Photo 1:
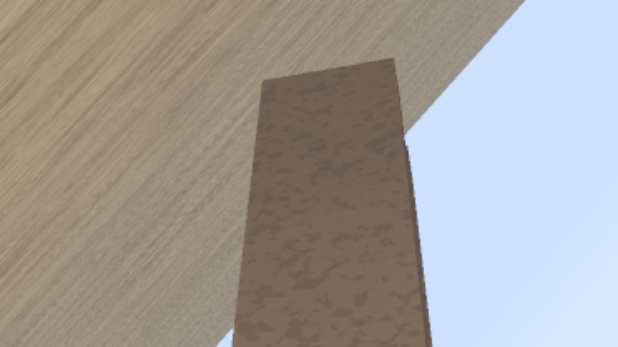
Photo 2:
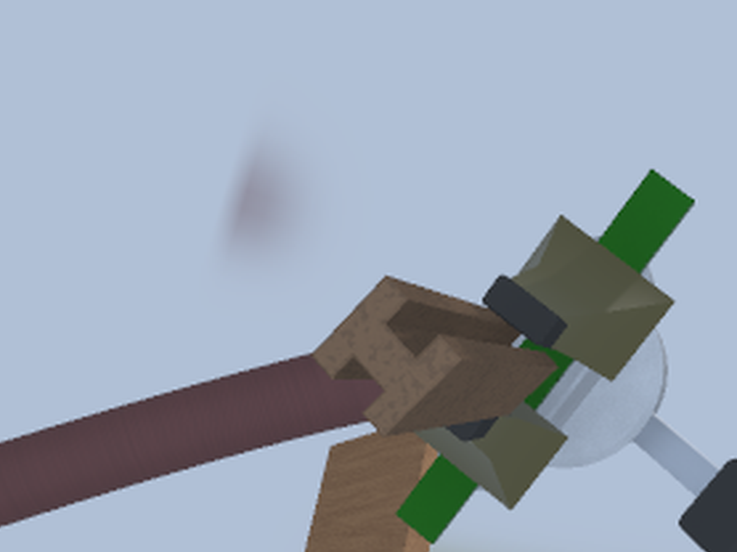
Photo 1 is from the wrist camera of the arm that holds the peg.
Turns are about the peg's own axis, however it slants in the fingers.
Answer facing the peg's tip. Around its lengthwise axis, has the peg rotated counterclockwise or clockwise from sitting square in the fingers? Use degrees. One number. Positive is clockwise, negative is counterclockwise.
10
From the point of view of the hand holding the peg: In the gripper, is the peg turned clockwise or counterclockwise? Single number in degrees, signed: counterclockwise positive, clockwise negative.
10
